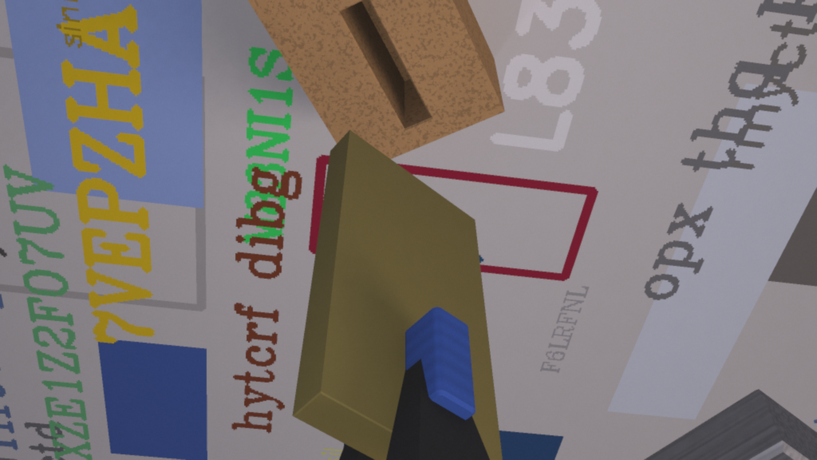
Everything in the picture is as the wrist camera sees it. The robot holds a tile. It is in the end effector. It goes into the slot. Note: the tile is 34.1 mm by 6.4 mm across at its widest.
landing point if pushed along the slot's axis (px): (405, 89)
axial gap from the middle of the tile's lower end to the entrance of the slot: 43.8 mm
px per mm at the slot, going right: 4.0
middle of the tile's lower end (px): (404, 185)
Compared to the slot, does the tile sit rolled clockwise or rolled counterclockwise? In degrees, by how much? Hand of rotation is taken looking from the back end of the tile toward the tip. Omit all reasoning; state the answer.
23.7° counterclockwise
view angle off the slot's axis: 25.5°
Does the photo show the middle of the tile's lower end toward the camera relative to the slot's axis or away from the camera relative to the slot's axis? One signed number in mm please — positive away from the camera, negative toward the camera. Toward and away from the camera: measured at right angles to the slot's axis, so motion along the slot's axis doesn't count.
+5.8
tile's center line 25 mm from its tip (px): (404, 261)
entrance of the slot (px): (387, 67)
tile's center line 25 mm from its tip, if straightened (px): (404, 261)
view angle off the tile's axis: 33.6°
